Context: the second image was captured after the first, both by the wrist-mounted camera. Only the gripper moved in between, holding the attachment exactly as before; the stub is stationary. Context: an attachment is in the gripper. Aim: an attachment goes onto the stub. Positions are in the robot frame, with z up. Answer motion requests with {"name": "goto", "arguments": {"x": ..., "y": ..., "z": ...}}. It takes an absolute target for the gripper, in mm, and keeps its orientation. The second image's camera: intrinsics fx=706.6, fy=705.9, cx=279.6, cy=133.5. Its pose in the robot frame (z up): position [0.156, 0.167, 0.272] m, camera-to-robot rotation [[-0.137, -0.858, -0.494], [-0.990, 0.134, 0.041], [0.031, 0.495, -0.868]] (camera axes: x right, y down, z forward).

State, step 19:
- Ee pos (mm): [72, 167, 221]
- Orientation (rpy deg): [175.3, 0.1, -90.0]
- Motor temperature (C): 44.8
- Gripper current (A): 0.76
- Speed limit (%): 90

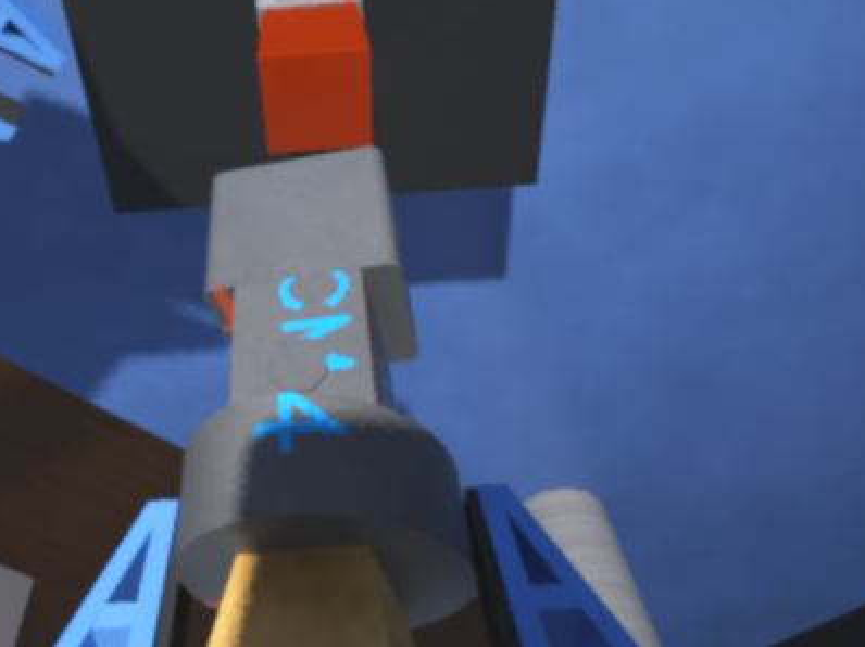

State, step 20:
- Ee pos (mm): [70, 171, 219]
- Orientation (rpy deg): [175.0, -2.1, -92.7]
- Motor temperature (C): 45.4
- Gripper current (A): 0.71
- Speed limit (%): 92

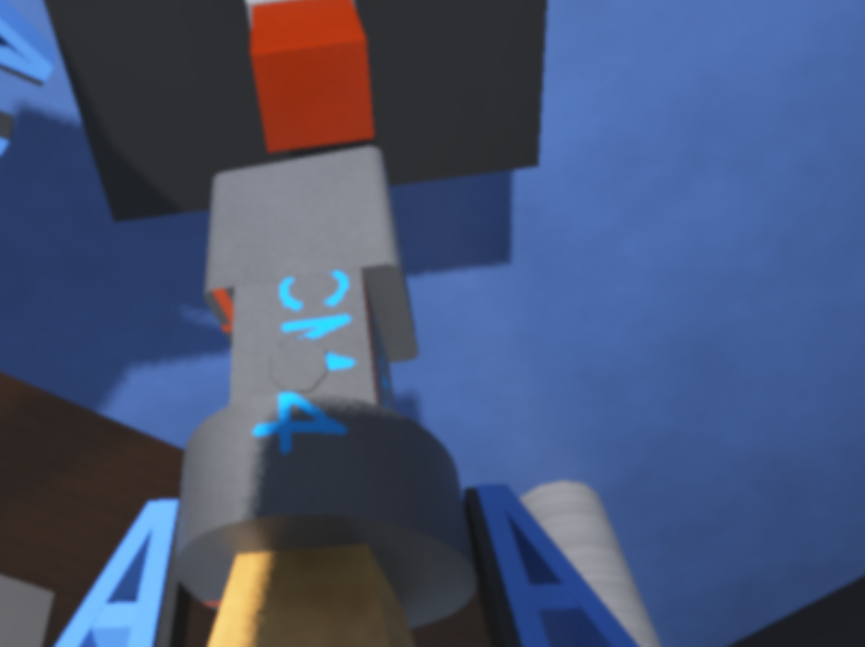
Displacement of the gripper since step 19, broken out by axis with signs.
[-2, 4, -2]
